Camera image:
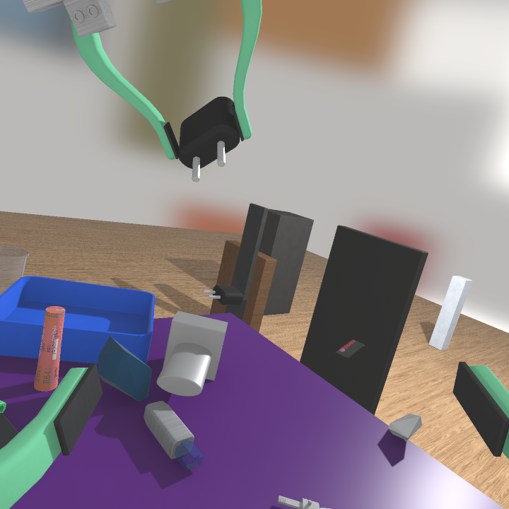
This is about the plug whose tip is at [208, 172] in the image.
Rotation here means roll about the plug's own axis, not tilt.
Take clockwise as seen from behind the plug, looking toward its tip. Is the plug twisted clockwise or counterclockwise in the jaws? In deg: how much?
clockwise, 20°
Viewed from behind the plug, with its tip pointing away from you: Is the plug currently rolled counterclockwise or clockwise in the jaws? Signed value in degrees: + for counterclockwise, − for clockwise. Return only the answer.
-20
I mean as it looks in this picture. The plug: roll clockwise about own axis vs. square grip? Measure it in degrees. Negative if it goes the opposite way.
-20
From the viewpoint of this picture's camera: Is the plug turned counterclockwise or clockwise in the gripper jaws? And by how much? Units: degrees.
counterclockwise, 20°
